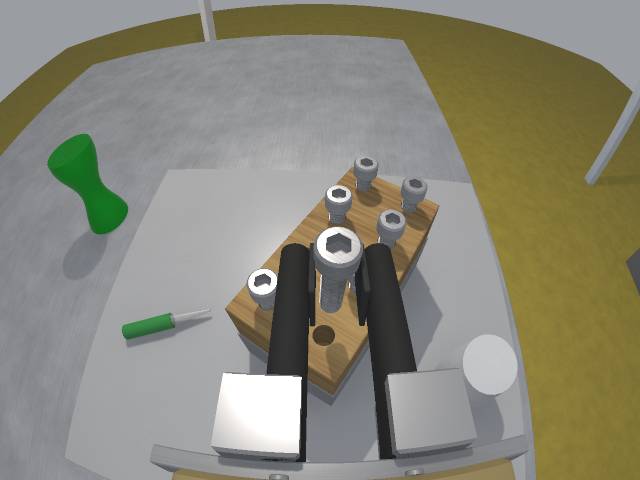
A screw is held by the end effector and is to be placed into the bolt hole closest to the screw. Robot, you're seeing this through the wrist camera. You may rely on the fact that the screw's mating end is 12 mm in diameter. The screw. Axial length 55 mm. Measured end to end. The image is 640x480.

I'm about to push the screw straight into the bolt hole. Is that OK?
Not yet. Tilt the screw's tail end 2° away from the camera, pivoting on its leading end. Shift the screw 2.8 mm left and 8.8 mm towards the camera. Then guide it straight in.
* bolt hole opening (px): [323, 335]
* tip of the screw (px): [330, 303]
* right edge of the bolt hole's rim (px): [335, 335]
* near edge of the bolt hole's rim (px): [323, 346]
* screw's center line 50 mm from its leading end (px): [337, 252]
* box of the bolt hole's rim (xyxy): [312, 324, 335, 346]
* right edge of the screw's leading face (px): [341, 303]
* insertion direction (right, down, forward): [0.00, 0.60, 0.80]
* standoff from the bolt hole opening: 25.5 mm
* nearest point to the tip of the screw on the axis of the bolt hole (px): [324, 318]
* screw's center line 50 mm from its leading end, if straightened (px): [334, 247]
